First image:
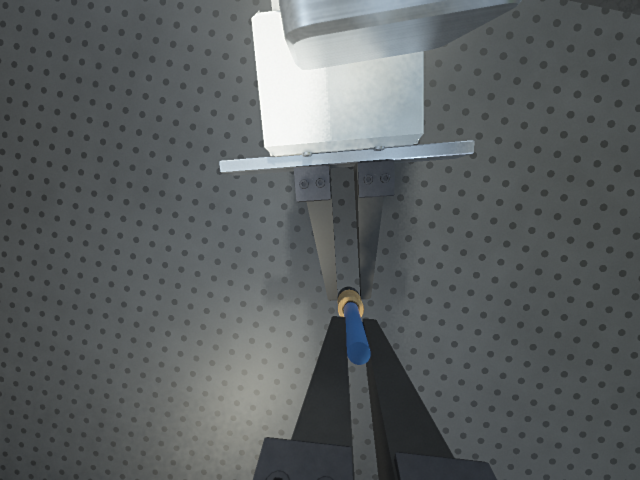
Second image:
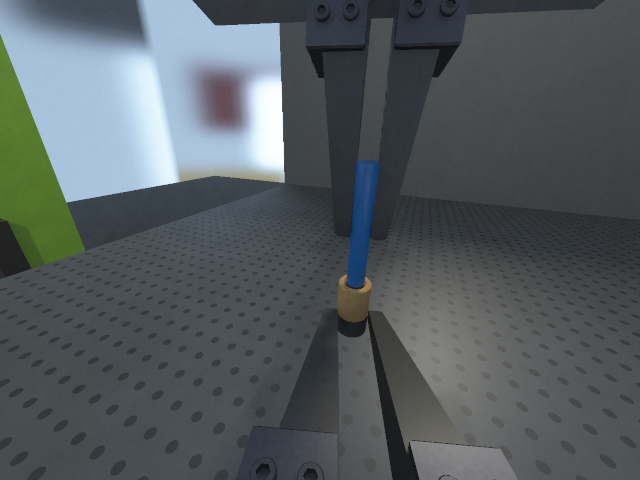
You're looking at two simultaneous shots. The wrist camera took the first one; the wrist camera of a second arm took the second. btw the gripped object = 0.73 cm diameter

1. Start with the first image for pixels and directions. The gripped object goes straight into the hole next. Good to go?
Yes. It's lined up and straight, so push it straight in.
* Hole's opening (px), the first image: (350, 309)
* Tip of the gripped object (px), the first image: (350, 309)
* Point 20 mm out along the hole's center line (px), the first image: (353, 323)
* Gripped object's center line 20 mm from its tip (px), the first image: (353, 323)
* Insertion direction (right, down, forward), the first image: [0.07, -0.01, 1.00]
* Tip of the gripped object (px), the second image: (355, 281)
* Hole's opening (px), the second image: (355, 282)
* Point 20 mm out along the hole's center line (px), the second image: (359, 238)
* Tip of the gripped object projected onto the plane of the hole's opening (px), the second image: (355, 282)
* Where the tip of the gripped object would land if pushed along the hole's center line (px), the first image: (350, 309)
